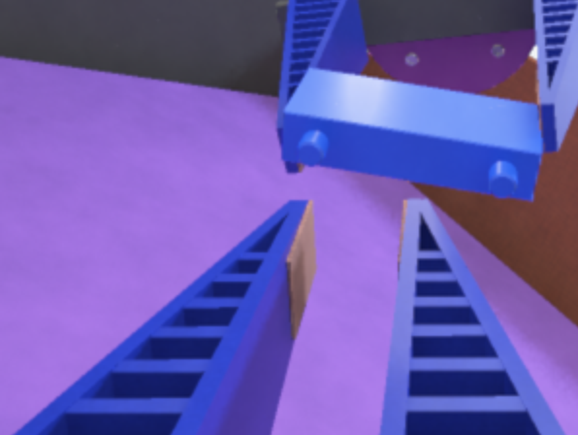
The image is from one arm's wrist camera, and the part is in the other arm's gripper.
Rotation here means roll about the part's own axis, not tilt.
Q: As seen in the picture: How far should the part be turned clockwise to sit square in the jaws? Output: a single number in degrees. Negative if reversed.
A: -16
